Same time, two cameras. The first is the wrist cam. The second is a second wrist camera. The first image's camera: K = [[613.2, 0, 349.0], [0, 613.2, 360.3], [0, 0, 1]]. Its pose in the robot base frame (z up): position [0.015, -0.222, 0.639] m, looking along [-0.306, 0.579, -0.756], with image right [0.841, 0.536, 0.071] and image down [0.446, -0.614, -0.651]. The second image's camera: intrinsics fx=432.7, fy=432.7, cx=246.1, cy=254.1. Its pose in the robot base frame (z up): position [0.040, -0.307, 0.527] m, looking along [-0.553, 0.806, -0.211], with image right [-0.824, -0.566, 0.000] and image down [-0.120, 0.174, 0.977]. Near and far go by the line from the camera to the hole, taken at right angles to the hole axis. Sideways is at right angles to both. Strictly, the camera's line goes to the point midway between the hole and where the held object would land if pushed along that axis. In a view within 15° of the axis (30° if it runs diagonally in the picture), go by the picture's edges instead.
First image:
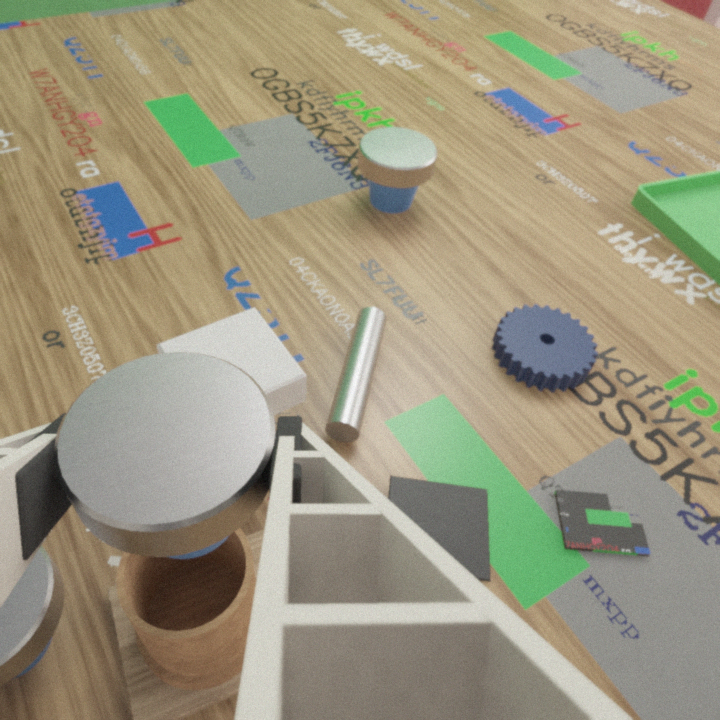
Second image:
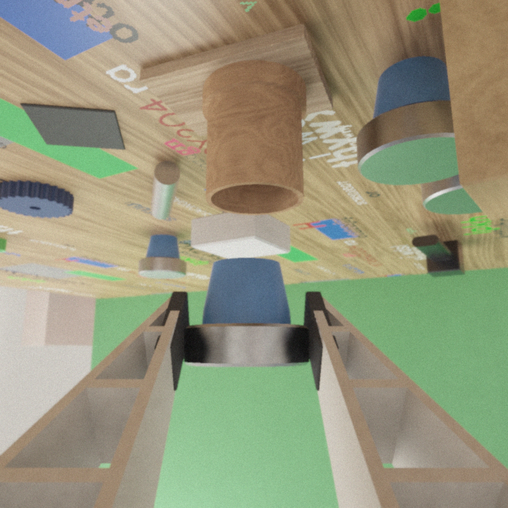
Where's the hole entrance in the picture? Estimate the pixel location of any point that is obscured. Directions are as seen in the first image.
(185, 568)

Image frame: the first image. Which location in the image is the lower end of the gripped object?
(189, 510)

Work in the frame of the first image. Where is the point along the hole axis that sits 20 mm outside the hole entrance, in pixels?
(175, 536)

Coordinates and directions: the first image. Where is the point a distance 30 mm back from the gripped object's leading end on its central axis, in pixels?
(171, 444)

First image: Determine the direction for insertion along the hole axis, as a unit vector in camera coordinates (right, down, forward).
[-0.07, 0.65, 0.76]

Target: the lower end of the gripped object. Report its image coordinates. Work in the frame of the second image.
(246, 264)

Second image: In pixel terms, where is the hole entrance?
(254, 200)

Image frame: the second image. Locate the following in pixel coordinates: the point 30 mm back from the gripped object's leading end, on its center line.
(246, 347)

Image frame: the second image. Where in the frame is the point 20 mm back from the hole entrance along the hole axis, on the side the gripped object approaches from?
(255, 253)

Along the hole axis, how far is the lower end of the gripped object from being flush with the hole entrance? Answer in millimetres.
22.9 mm

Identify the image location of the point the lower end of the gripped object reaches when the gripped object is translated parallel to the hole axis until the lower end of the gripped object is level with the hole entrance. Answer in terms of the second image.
(246, 205)

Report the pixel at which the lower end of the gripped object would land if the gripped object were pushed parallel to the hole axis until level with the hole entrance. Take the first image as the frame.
(199, 549)

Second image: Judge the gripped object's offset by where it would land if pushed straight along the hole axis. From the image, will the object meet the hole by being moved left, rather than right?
No

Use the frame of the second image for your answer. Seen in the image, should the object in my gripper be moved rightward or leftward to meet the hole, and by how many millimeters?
Rightward, 3.1 mm

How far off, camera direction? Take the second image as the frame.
5.4 mm too far from the camera.

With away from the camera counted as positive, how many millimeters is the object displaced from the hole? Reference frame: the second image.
5.4 mm

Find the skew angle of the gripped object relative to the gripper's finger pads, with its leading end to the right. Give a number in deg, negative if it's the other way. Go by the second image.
0
